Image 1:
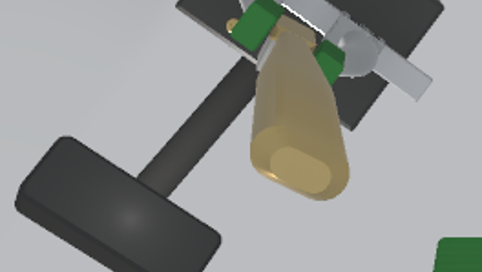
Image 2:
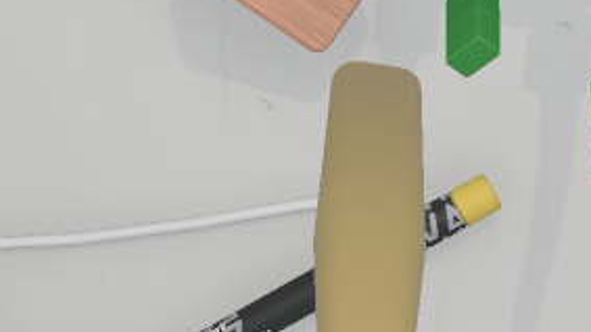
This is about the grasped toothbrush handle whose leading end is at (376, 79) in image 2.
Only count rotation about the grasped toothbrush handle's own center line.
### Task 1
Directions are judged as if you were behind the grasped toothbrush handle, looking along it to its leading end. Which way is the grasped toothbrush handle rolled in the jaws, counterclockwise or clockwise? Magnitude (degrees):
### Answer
clockwise, 8°

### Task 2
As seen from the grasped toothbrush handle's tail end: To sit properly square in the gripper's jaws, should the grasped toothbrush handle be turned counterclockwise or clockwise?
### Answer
counterclockwise

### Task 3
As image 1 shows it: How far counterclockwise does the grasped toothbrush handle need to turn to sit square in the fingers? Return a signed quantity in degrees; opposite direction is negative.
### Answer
-8

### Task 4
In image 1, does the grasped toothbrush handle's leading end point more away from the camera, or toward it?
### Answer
toward

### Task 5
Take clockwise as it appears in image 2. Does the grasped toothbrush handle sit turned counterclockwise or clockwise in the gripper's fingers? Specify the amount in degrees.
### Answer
clockwise, 8°
